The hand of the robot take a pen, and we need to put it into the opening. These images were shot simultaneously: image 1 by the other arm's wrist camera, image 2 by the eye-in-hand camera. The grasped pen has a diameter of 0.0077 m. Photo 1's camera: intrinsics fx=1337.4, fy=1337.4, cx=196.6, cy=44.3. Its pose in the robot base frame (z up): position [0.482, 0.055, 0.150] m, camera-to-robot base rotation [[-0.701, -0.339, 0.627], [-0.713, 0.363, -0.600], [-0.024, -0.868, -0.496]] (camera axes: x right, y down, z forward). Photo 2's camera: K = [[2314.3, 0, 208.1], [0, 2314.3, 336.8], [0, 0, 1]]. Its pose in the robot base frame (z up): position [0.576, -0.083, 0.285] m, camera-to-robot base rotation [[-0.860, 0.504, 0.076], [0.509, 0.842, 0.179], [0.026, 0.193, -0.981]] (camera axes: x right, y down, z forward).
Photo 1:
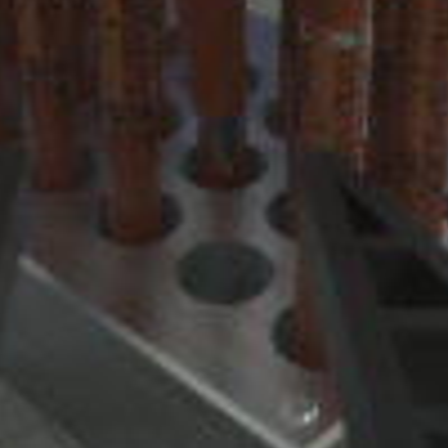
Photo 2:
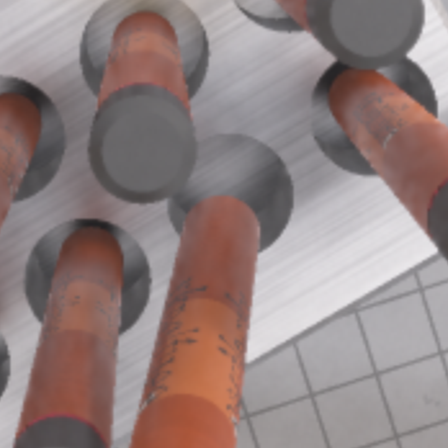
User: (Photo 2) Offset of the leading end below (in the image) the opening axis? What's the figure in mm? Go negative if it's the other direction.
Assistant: -1.1

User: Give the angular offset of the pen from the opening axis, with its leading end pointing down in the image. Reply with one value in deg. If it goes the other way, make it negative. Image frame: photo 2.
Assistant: -6

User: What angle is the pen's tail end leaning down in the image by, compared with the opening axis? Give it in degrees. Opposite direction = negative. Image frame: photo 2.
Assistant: 6

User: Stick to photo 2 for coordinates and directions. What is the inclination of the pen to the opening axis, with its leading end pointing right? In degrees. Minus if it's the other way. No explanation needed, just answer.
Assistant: 4

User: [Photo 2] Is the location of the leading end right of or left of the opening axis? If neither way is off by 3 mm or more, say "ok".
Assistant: ok

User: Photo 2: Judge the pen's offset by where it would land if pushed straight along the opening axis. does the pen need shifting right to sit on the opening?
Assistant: yes

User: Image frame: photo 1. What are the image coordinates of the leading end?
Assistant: [229, 176]

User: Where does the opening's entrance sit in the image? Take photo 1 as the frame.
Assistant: [224, 271]

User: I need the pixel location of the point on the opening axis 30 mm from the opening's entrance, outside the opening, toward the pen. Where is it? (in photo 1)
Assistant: [221, 88]

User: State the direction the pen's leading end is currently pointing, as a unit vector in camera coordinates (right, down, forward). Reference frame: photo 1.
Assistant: [0.13, 0.88, 0.45]

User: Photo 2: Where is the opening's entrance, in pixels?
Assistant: [229, 197]

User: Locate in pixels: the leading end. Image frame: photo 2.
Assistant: [226, 206]

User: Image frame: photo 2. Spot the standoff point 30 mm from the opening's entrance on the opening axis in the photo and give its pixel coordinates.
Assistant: [240, 238]

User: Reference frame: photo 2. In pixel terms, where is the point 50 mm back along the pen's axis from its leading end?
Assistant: [201, 344]

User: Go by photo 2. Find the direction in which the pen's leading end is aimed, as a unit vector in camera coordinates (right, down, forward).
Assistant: [0.05, -0.29, 0.96]

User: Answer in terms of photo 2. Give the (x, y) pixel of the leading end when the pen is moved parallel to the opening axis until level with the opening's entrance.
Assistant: [221, 187]

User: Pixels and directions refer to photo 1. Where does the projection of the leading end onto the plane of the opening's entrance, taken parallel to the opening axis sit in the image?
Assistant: [230, 265]

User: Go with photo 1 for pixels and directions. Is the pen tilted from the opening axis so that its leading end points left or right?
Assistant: right

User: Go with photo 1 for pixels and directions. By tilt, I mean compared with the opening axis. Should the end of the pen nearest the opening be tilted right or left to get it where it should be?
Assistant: left
